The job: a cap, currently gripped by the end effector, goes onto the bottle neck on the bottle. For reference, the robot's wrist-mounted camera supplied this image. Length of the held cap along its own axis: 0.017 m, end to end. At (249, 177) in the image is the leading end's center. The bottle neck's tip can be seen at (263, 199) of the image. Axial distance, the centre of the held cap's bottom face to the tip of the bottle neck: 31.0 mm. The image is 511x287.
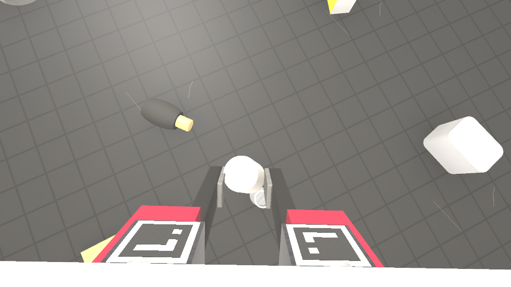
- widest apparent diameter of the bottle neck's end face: 18 px
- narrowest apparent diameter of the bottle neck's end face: 18 px
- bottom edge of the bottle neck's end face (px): (263, 208)
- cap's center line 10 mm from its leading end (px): (244, 175)
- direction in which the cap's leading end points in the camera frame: [0.21, 0.23, 0.95]
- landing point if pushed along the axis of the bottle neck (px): (248, 178)
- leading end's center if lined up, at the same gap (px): (267, 202)
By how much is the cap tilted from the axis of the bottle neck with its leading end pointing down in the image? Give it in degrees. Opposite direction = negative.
4
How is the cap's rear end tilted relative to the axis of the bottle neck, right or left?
left
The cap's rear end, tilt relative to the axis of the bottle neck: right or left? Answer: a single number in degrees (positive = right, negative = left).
-15
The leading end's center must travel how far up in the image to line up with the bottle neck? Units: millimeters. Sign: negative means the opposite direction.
-12.4
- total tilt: 16°
